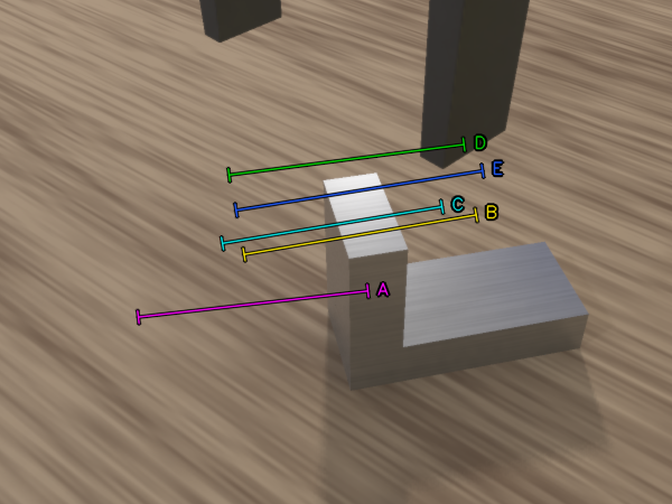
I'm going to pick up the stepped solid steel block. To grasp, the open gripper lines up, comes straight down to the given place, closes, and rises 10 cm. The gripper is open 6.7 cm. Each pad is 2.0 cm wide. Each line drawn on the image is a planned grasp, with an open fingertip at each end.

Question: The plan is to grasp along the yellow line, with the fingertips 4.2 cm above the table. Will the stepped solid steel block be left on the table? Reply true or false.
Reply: false
